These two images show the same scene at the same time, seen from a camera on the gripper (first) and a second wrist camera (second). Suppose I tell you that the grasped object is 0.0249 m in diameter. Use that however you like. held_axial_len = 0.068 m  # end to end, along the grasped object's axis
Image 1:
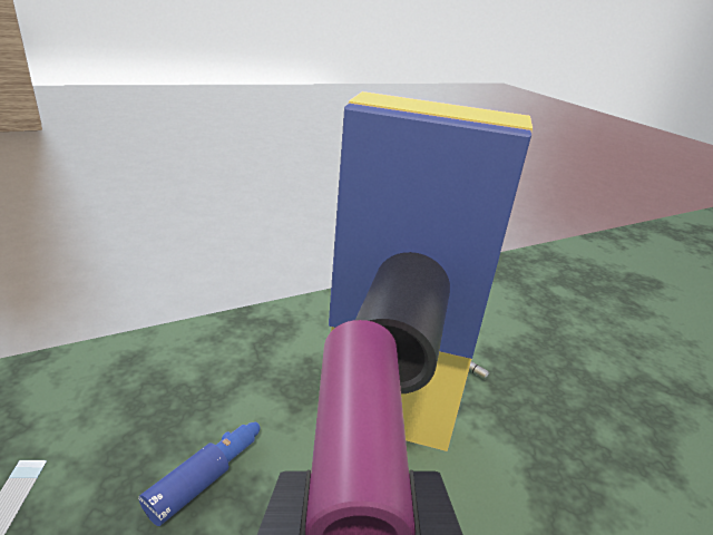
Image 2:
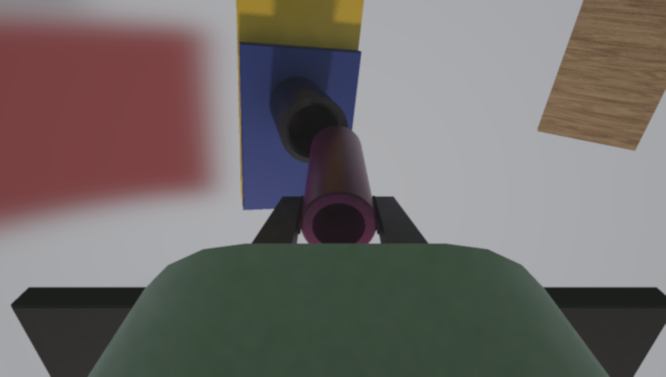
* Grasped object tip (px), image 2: (336, 150)
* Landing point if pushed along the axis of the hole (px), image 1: (365, 336)

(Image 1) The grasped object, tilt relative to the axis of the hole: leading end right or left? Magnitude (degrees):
13.8° left

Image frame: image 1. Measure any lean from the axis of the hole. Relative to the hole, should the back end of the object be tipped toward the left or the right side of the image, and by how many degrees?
Toward the left side, 13.8 degrees
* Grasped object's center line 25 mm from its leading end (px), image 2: (337, 171)
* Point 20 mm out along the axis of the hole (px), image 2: (324, 145)
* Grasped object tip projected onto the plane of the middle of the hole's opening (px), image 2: (332, 144)
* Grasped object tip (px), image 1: (360, 349)
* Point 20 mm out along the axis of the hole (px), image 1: (377, 396)
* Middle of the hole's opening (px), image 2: (314, 131)

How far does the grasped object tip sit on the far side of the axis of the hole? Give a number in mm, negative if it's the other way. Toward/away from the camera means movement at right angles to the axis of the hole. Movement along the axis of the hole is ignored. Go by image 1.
-5.3

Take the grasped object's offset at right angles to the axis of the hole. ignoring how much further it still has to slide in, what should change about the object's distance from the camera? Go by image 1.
make it farther
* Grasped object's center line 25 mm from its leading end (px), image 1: (360, 402)
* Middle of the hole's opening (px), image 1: (389, 358)
